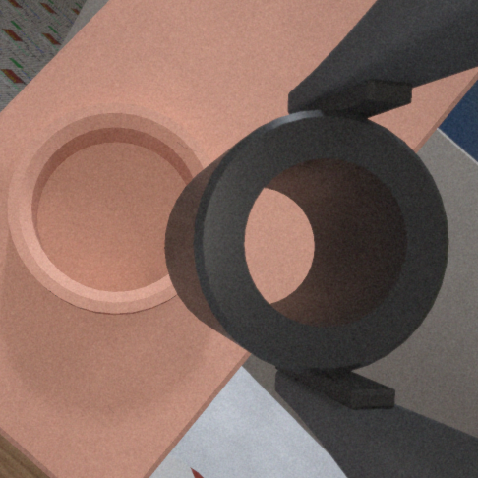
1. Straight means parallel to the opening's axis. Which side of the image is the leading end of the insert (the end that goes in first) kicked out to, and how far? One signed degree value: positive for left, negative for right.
2°

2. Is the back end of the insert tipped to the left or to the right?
right

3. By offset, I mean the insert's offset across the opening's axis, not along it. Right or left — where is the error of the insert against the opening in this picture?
Right

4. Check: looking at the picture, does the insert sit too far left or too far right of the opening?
Too far right

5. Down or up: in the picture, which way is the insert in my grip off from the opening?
down

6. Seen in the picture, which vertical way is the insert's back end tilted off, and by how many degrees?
Down, 9°

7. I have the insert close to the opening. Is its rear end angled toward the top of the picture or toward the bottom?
Bottom

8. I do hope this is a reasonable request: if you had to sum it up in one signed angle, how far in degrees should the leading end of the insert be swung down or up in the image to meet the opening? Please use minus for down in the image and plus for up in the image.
-9°
